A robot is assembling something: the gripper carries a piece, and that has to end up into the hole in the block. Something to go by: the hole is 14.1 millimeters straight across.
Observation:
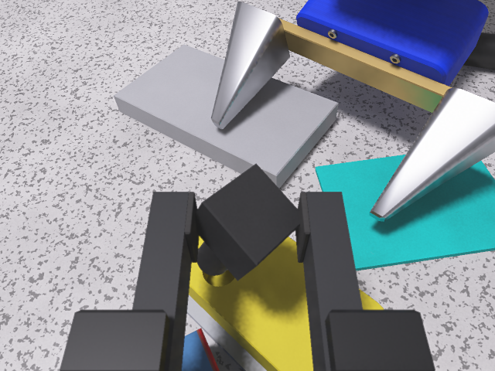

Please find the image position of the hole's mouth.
(219, 270)
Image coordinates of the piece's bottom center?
(213, 258)
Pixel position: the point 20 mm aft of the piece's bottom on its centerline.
(229, 240)
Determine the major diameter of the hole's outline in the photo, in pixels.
35
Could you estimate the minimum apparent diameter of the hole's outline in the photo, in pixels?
31
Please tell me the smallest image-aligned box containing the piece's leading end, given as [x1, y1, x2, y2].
[196, 241, 230, 275]
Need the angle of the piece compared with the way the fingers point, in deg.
82
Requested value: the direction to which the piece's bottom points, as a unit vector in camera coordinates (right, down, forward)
[-0.34, 0.45, 0.82]
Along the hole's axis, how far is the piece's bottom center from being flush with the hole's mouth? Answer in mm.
10 mm
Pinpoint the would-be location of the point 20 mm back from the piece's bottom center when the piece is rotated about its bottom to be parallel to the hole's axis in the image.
(206, 230)
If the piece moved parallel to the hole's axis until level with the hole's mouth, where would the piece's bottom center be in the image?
(216, 270)
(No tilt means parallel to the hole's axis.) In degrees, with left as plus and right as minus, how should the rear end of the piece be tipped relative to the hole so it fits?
+20°
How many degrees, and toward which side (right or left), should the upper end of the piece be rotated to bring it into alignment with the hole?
20° to the left
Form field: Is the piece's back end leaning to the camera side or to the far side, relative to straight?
The back end leans 16° to the camera side.
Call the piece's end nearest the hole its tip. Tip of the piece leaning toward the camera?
No
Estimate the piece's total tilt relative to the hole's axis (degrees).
25
